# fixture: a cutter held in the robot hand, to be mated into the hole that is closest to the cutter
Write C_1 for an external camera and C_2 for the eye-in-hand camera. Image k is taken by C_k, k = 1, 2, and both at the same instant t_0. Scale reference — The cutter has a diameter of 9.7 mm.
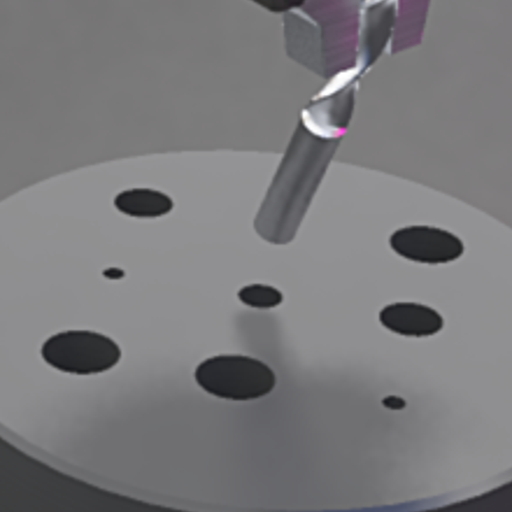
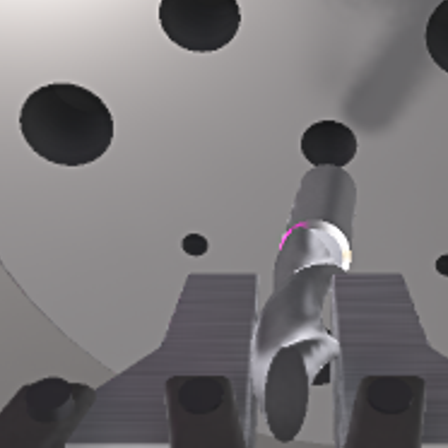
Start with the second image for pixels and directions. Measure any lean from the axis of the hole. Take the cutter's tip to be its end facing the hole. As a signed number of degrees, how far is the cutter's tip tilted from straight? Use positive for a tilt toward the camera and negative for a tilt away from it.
-20°
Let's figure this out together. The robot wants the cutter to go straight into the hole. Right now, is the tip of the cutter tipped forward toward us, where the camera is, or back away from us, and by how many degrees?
Back away from us, 20 degrees.
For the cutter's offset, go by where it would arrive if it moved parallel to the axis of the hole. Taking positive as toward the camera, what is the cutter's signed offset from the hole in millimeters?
+2 mm
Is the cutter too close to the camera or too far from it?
Too close
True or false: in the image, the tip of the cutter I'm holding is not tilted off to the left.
True
